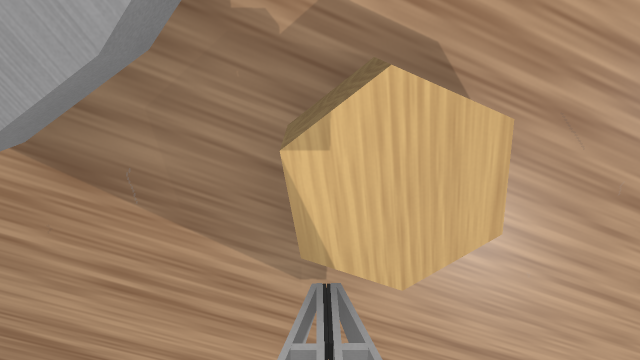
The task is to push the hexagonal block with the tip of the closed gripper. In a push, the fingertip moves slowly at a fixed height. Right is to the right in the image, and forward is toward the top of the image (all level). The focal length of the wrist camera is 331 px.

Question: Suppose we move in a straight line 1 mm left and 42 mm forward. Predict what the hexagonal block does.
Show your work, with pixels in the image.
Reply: The push goes from [326, 294] to [322, 178].
In the image, it goes mostly up.
The center of mass is at [388, 176]. Projected to the push's height, it's at [386, 172].
The push's line passes left of the center of mass.
Pushing up, left of the center of mass, turns it clockwise.
Answer: It slides, and turns clockwise by about 25° (seen from above).
